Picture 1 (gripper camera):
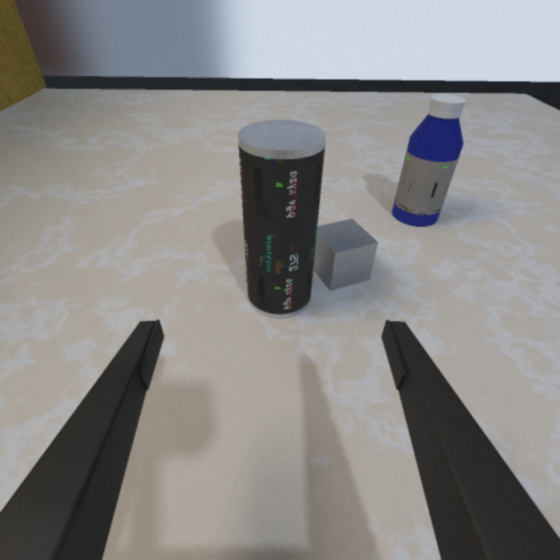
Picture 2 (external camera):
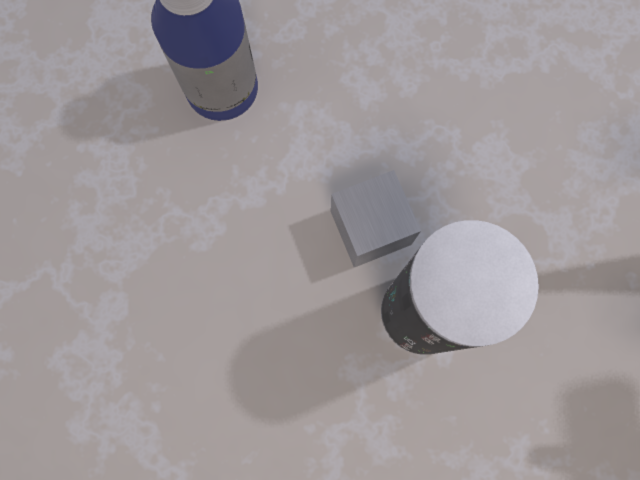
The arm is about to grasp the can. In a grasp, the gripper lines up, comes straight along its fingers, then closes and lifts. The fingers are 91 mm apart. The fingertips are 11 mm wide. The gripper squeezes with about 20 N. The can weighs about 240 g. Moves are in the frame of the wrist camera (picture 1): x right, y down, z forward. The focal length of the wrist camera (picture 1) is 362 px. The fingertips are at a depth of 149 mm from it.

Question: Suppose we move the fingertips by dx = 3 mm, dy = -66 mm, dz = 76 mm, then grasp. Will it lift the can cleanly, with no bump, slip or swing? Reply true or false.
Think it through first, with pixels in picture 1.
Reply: Open fingertips: (206, 204) and (352, 206)
Their height above the table: 98 mm
Way in: clear.
The fingers overlap it by 5 mm from their tips.
They meet a corner or a slope.
That's too steep for friction to hold.
Answer: false

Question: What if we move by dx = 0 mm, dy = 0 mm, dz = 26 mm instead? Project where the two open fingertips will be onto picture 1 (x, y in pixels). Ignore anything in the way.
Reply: (181, 320) and (368, 320)

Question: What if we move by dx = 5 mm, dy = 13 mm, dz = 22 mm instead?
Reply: (189, 349) and (381, 349)
